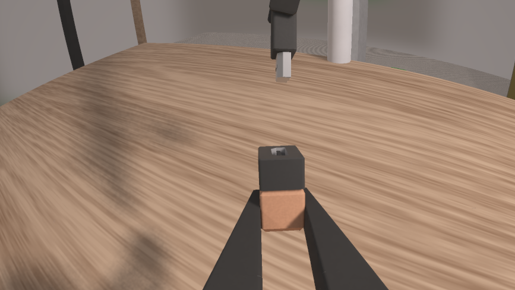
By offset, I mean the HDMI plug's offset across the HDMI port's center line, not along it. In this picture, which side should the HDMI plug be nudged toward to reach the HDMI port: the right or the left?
It should be nudged toward the left.

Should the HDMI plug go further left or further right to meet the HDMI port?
left

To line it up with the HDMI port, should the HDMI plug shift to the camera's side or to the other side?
the camera's side

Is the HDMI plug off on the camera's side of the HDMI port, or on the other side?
the other side

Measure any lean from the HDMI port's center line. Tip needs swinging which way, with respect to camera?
Away from the camera.

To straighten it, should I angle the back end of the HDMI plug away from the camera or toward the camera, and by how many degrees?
Toward the camera, 5 degrees

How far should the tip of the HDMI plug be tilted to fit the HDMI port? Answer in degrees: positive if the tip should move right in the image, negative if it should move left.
+3°
